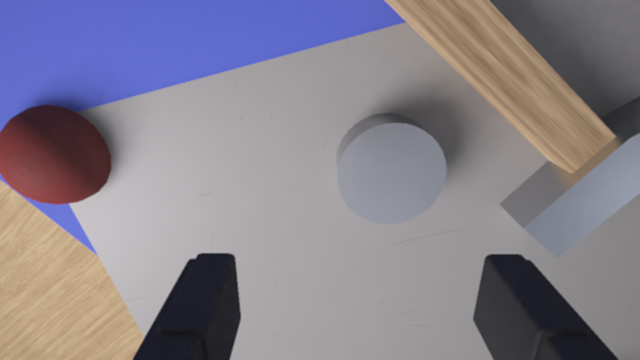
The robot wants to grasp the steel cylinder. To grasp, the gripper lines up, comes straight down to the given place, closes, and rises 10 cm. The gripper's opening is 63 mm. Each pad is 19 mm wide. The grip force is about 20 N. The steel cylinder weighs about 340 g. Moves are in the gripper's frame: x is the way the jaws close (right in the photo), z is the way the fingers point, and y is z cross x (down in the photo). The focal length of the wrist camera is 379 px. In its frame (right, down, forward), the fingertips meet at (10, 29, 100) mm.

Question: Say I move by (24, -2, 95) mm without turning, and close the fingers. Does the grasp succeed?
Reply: Yes.

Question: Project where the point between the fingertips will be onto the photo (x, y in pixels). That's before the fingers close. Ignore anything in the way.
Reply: (390, 160)

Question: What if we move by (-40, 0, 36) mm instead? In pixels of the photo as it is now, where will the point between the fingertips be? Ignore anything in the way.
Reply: (235, 222)

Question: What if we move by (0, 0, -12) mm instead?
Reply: (362, 321)
